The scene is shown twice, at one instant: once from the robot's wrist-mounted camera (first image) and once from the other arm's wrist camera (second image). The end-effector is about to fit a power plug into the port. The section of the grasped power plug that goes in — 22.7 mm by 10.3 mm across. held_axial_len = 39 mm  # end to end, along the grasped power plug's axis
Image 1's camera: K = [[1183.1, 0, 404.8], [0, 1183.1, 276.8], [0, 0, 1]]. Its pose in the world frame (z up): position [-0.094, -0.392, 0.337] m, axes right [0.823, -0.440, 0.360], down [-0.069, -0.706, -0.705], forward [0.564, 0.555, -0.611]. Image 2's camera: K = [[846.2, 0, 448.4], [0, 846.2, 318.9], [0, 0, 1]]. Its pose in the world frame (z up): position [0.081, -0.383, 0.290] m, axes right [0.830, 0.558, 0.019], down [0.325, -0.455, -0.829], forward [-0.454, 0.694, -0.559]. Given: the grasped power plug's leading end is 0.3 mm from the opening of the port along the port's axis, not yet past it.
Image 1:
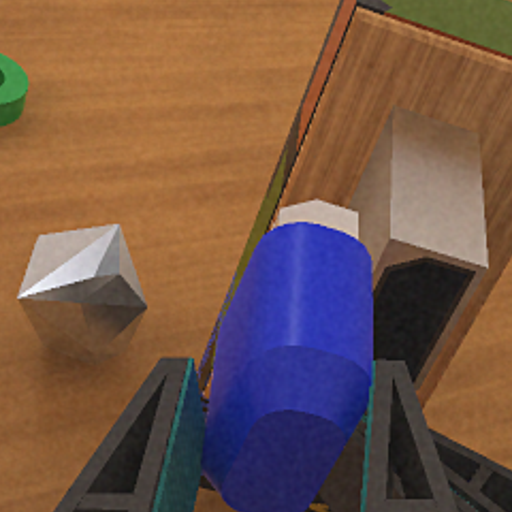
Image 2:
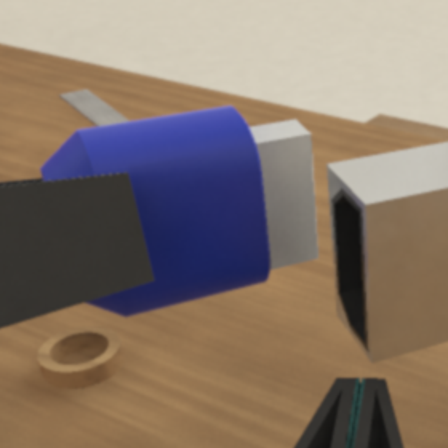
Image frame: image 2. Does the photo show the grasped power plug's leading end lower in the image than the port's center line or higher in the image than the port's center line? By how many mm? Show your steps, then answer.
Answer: Tip at [303, 185], port at [349, 265]
Gap along the axis ≈ 0.3 mm
Pushed straight in, it lands at [305, 185]
Its miss has a component of 87.3 px toward the top of the picture
Scale that way ≈ 6.27 px/mm
Offset = 87.3 / 6.27 = 13.9 mm
Final answer: Higher, 13.9 mm
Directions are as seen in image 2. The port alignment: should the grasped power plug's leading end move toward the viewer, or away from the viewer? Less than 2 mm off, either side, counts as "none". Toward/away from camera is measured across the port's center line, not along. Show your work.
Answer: Image 2: tip at [303, 185], port at [349, 265]
Image 1: tip at [296, 258], port at [404, 318]
Let g be the gap along the axis, d the offset away from image 2's camera, and s the offset downward in image 2
s ≈ -13.9 mm
In image 2 it looks 4.2 mm out along the axis: 0.95 g + 0.3 d + 0.02 s = 4.2
In image 1 it looks -15.7 mm across the axis (right is positive): -0.99 d + 0.14 s = -15.7
Solving: g = 0.3 mm, d = 13.9 mm
Final answer: Toward
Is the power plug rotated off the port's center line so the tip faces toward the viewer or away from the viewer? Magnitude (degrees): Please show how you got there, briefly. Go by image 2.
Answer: Tip at [303, 185]
20 mm back along its center line: [184, 210]
If it were straight, that would be at [183, 208]
The difference has a component of 0.6 px toward the viewer
At about 0.95 px/mm, that's 0.6 / 0.95 = 0.6 mm
Its rear end leans asin(0.6 / 20) = 2° that way, so its tip points away from the viewer
Final answer: Away, 2 degrees
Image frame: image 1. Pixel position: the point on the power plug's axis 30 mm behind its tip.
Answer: [285, 414]
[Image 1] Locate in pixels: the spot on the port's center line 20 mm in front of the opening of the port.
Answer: [403, 417]
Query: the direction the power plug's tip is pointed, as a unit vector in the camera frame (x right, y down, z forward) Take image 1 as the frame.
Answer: [-0.02, -0.66, 0.75]
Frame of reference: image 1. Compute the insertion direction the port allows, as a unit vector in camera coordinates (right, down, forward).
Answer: [0.01, -0.65, 0.76]
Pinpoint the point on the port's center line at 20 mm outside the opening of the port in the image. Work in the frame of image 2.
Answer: [221, 295]
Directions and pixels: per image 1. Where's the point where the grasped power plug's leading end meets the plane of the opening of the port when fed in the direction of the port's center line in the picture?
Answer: [296, 257]
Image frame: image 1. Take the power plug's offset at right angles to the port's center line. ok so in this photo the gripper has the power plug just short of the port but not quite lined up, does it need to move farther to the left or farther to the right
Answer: farther to the right
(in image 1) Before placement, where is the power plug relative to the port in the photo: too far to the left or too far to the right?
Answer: It's too far to the left.
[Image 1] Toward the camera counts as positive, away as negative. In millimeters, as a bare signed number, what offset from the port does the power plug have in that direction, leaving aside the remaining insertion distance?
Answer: 10.7
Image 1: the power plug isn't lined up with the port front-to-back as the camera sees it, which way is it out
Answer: forward, toward the camera
